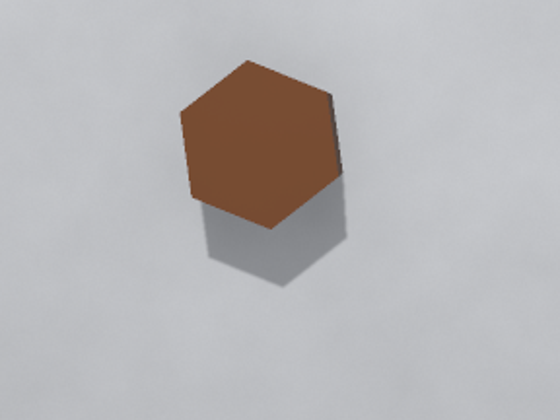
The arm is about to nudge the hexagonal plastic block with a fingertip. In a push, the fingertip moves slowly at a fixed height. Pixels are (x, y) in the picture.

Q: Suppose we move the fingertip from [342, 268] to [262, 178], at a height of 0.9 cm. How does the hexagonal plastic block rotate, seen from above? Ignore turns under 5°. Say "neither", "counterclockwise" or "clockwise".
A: clockwise
